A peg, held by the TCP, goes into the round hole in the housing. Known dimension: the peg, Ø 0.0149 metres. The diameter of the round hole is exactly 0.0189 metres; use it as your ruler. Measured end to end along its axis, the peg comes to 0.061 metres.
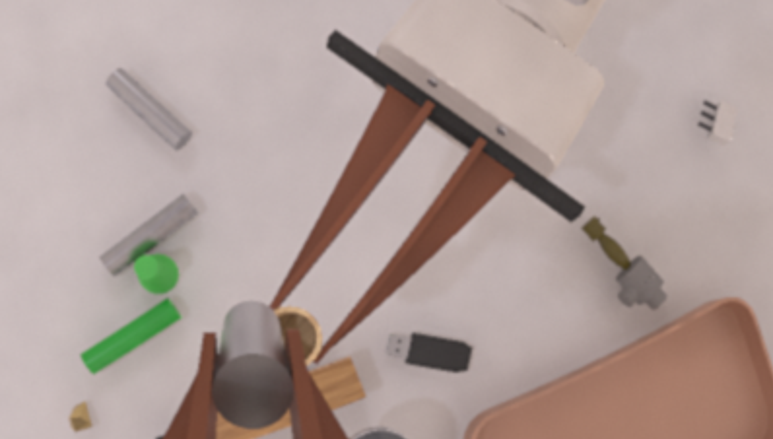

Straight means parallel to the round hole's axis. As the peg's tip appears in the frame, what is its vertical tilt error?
Tip tilted up

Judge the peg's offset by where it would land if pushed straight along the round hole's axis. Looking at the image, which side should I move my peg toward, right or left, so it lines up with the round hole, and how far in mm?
Right, 8.6 mm

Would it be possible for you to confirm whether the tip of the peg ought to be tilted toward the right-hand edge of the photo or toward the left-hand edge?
It ought to be tilted toward the right-hand edge.

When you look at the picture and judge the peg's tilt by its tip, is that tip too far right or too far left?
The tip is too far left.

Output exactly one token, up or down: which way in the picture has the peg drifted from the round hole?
up
